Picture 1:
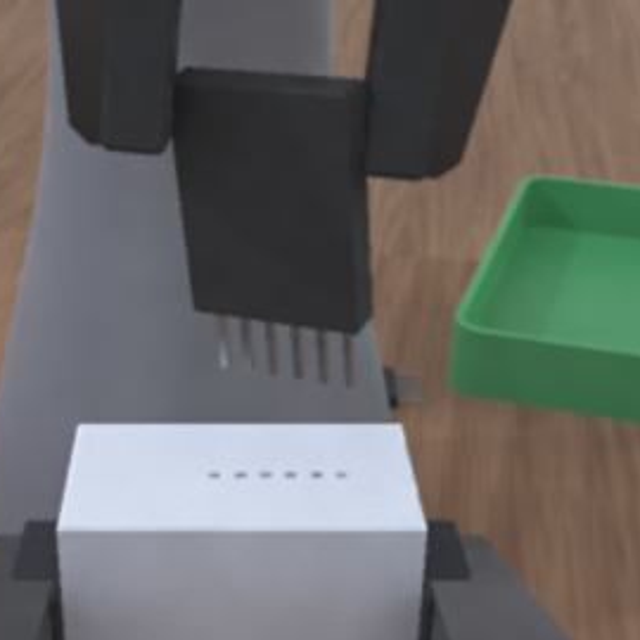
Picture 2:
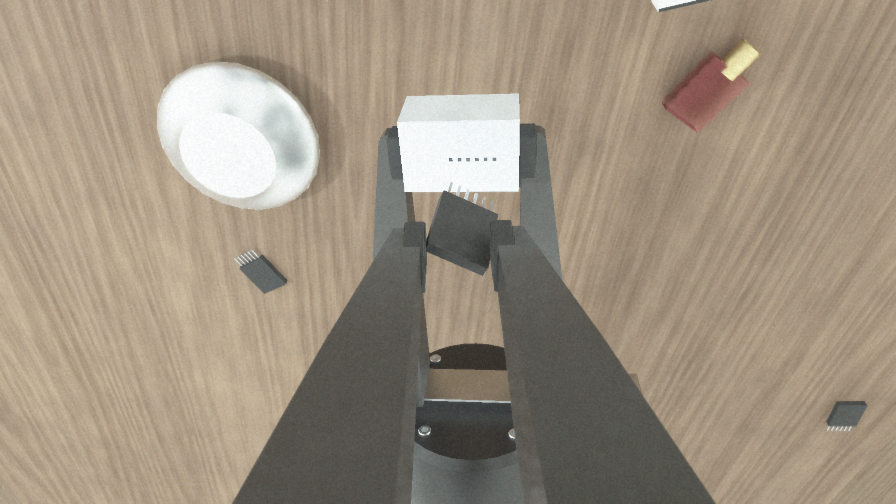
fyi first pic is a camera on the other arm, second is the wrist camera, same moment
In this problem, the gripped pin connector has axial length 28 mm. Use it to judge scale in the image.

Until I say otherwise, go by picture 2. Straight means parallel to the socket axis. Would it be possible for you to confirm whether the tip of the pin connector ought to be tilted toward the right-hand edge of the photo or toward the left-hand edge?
It ought to be tilted toward the left-hand edge.

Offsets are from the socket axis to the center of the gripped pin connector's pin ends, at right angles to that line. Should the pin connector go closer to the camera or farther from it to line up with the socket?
Closer

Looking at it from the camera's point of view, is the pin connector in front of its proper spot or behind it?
behind

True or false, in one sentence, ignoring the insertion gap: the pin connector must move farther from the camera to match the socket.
False, it must not move farther from the camera.

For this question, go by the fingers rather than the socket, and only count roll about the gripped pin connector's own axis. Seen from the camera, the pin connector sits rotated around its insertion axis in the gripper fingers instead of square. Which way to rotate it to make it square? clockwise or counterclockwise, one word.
counterclockwise

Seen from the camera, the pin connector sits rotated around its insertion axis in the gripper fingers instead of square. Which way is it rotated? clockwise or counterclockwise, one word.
clockwise

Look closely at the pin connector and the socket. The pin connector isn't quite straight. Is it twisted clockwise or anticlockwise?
clockwise

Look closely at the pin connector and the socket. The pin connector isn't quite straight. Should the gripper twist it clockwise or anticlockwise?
anticlockwise

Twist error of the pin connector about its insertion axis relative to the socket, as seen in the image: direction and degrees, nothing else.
clockwise 27°

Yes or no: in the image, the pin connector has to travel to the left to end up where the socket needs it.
Yes

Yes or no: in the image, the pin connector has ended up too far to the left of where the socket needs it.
No

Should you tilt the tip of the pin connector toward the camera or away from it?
away
